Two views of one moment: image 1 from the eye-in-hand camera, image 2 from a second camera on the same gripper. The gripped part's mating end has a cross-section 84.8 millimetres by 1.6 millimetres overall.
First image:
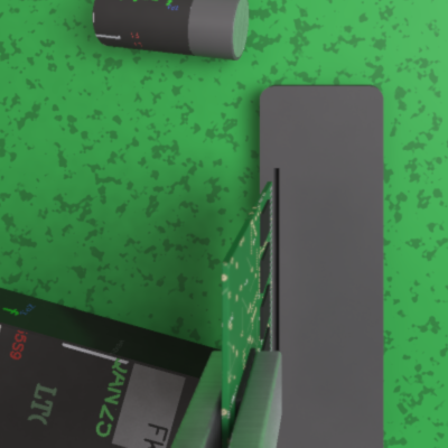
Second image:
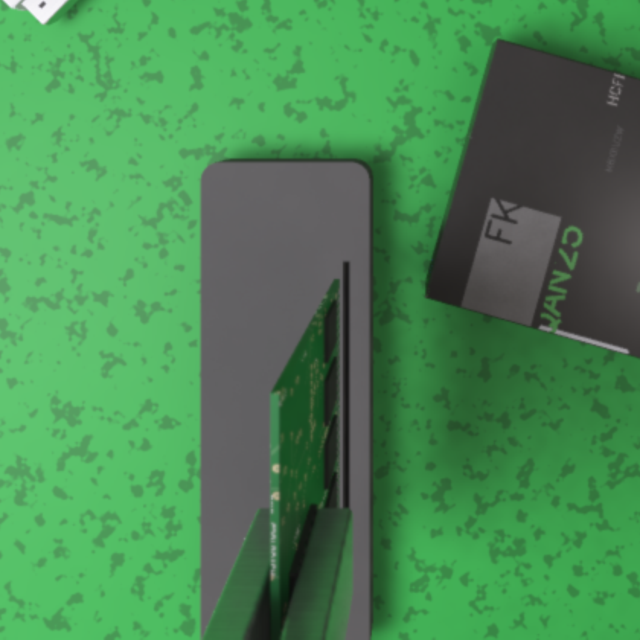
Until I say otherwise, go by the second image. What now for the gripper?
It's lined up and straight, so guide it straight in.
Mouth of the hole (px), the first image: (276, 277)
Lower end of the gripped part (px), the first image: (269, 301)
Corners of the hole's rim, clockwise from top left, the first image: (273, 172), (279, 172), (279, 383), (273, 383)
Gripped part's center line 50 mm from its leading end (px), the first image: (235, 421)
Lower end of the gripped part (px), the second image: (337, 442)
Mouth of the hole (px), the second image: (346, 410)
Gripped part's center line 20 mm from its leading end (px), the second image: (322, 493)
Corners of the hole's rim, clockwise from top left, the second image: (342, 266), (350, 266), (350, 553), (342, 553)
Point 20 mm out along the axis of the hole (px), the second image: (334, 451)
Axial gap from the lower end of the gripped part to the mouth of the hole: 15.7 mm
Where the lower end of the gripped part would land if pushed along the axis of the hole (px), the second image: (346, 410)
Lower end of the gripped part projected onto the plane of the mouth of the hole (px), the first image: (276, 277)
